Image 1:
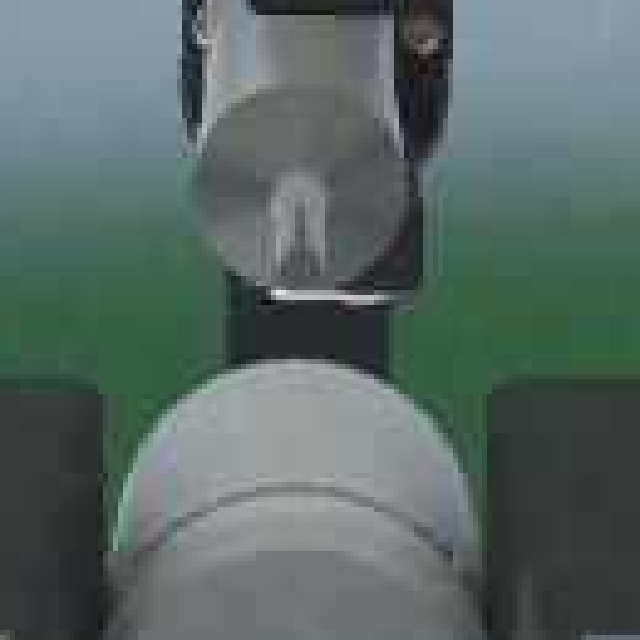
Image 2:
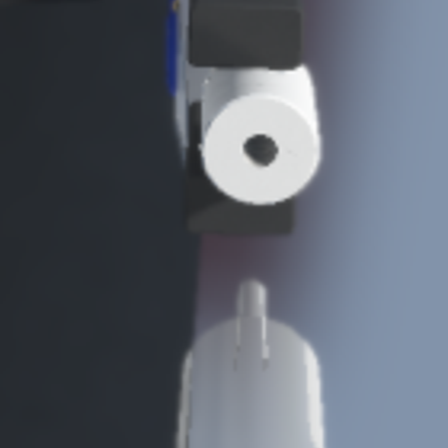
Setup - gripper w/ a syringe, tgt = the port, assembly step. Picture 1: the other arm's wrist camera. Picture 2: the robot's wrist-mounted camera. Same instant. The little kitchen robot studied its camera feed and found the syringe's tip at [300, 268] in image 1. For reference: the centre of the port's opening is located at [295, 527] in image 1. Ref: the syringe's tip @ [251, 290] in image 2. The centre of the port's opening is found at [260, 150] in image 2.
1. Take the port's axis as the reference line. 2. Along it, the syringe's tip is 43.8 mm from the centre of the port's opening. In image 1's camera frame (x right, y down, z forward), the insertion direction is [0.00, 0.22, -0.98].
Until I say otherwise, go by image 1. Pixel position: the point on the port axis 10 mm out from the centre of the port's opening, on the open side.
[295, 463]

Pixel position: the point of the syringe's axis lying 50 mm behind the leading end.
[299, 102]

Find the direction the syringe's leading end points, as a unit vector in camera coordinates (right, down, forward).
[0.00, 0.23, -0.97]

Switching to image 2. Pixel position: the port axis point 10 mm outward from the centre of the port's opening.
[261, 178]

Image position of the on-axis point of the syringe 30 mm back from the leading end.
[250, 418]

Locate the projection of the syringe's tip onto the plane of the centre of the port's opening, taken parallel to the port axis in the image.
[247, 152]

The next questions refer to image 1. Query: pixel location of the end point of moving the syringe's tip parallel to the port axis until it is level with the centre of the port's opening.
[301, 490]

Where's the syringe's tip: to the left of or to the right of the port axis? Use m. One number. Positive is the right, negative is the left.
0.0003

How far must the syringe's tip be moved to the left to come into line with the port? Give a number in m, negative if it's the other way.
0.0003

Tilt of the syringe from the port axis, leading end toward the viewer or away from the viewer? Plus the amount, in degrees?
away, 1°

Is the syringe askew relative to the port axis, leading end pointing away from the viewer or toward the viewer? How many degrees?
away, 1°

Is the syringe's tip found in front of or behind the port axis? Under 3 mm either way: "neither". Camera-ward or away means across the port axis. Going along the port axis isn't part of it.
neither

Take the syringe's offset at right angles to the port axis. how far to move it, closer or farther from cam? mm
farther, 1.8 mm
